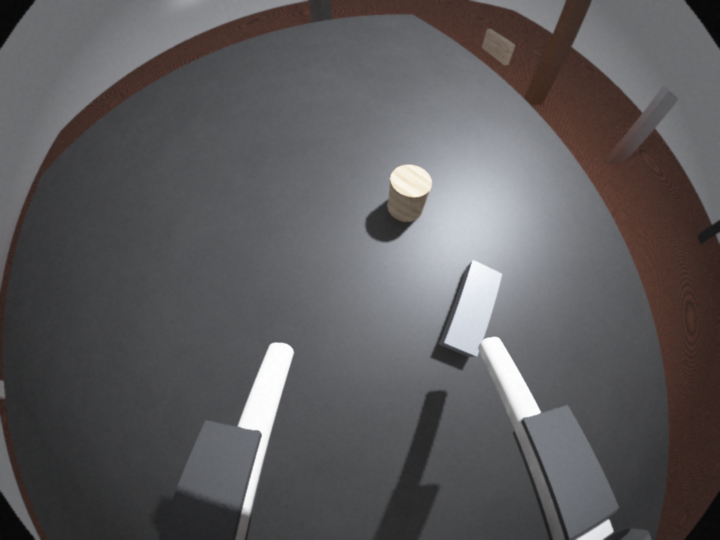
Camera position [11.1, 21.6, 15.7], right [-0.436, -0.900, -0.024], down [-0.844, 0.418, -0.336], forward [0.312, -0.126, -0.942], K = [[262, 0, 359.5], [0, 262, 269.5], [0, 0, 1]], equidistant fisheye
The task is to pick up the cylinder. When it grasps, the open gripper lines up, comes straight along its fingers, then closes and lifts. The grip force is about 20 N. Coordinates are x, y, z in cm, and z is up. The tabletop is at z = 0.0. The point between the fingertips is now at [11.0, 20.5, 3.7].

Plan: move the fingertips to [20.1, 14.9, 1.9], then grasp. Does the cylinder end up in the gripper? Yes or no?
Yes

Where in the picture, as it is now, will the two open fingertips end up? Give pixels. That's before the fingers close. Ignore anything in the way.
[331, 184] and [458, 185]
